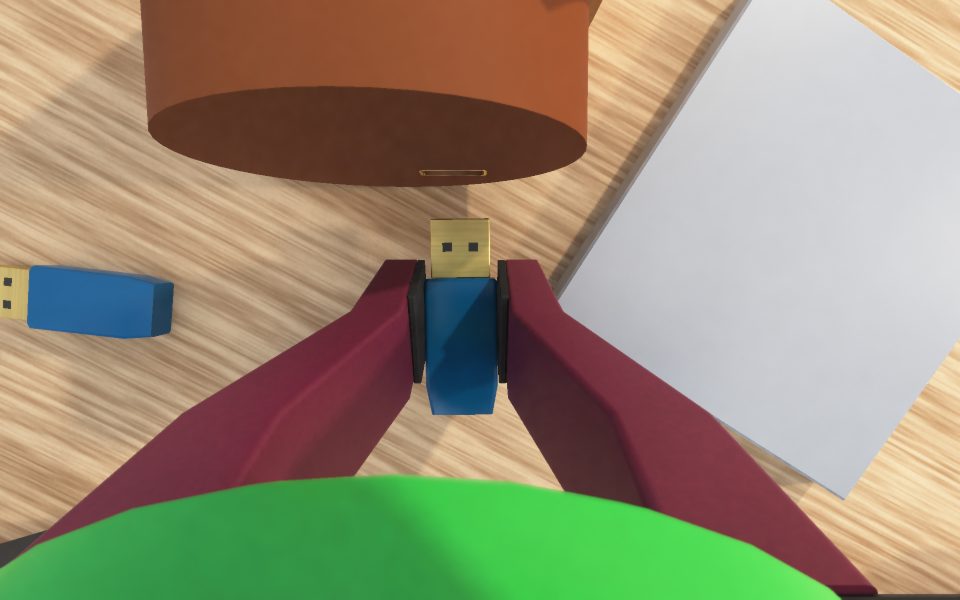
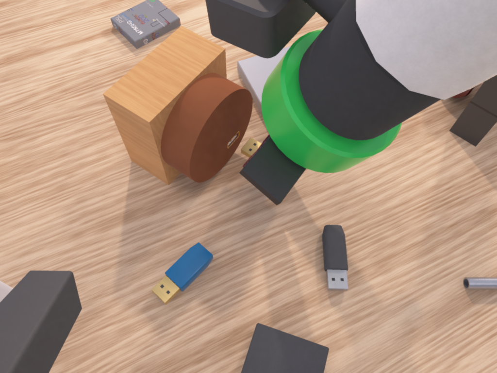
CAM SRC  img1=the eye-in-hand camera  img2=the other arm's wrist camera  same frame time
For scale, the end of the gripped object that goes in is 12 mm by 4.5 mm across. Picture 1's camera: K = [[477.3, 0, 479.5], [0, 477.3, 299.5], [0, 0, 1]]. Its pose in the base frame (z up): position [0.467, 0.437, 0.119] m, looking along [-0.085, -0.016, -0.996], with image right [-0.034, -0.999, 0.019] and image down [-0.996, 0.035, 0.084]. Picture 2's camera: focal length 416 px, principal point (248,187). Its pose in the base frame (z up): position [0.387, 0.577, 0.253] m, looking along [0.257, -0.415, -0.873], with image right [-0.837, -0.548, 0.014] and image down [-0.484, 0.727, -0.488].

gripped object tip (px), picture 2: (245,144)
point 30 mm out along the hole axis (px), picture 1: (454,319)
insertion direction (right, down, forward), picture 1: [0.00, -1.00, -0.08]
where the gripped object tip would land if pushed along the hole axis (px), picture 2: (234,138)

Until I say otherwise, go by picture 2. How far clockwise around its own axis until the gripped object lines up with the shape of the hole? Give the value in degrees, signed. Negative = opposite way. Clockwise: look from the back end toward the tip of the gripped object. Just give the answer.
1.1
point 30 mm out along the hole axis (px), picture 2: (270,161)
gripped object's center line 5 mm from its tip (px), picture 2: (251,148)

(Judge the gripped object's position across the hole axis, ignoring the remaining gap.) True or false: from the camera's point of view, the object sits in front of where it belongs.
False

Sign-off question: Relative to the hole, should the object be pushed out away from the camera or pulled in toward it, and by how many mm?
In toward the camera, 0.7 mm
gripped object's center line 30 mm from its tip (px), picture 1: (462,363)
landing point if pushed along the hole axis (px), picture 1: (459,172)

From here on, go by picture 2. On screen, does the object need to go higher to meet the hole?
No

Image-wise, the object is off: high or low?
High
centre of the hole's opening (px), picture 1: (453,172)
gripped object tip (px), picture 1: (460,219)

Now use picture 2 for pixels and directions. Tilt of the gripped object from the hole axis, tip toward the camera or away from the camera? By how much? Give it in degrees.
toward, 0.5°

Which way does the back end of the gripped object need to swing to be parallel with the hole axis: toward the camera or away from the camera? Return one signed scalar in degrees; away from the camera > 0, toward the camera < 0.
-0.5
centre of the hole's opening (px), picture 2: (233,139)
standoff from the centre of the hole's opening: 9.3 mm
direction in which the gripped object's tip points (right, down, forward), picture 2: [-0.82, -0.50, 0.26]
